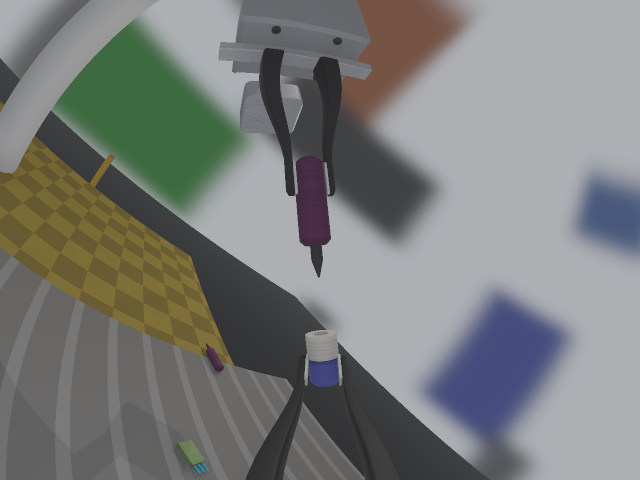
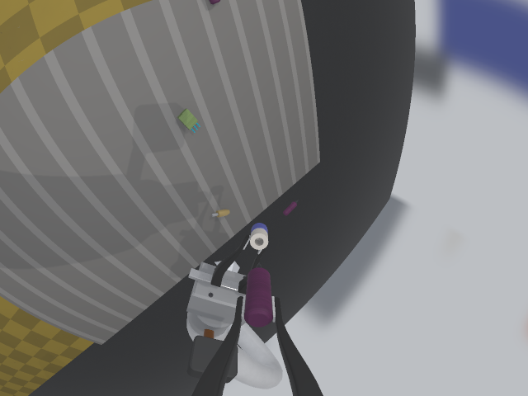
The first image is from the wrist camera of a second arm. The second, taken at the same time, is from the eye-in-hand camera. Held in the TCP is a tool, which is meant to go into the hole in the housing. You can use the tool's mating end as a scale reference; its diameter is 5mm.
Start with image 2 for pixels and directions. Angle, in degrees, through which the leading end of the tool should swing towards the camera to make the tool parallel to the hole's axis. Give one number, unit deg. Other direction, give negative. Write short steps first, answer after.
Leading end at x=259, y=263
50 mm back along its center line: x=258, y=316
If it were straight, that would be at x=258, y=317
The difference has a component of 0.7 px towards the camera
At about 1.42 px/mm, that's 0.7 / 1.42 = 0.5 mm
Its rear end leans asin(0.5 / 50) = 1° that way, so its leading end points away from the camera
Final answer: 1

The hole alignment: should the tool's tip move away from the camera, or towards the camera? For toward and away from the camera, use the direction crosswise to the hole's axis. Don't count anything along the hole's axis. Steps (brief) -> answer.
Image 2: leading end at x=259, y=263, hole at x=259, y=241
Image 1: leading end at x=318, y=277, hole at x=320, y=333
Let g be the gap along the axis, d the offset away from image 2's camera, and s the offset to the right in image 2
s ≈ 0.2 mm
In image 2 it looks 14.4 mm out along the axis: 0.44 g + 0.9 d = 14.4
In image 1 it looks 23.3 mm out along the axis: 0.97 g - 0.22 d + 0.08 s = 23.3
Solving: g = 24.9 mm, d = 3.8 mm
Final answer: Towards
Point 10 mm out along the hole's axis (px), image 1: x=318, y=311
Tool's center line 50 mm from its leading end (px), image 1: x=308, y=165
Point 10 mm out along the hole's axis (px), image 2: x=259, y=247
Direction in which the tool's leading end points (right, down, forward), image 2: [-0.01, -0.25, 0.97]
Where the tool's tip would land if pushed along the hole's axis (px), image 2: x=259, y=246
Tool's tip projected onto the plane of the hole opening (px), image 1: x=324, y=335
